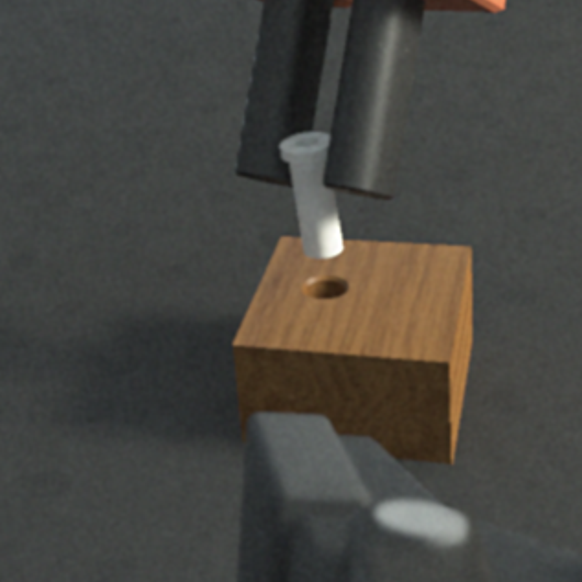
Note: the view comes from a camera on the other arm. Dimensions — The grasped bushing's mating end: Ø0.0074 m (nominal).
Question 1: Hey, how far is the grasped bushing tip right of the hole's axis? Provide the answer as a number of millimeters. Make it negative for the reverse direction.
0
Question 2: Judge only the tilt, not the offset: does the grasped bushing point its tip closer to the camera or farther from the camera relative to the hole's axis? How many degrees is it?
2.7° closer
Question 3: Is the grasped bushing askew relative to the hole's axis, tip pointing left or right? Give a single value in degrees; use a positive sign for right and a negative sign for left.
+4.4
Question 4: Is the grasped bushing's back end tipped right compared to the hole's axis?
no
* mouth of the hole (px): (325, 287)
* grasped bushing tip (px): (322, 249)
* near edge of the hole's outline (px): (326, 297)
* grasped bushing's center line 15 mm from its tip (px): (312, 178)
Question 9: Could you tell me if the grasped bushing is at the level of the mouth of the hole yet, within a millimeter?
no
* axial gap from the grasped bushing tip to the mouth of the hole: 8 mm
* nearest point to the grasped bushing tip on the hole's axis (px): (323, 249)
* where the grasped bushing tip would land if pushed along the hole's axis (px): (325, 287)
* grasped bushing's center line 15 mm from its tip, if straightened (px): (318, 179)
